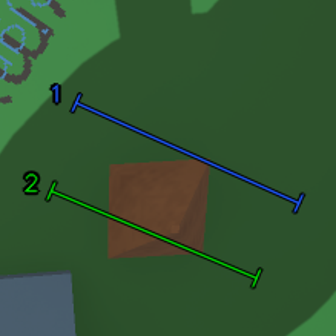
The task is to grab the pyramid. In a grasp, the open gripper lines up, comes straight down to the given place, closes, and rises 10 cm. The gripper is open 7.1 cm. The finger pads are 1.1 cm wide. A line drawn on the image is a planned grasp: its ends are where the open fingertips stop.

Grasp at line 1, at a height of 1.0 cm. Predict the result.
The fingers miss it, and close on air.
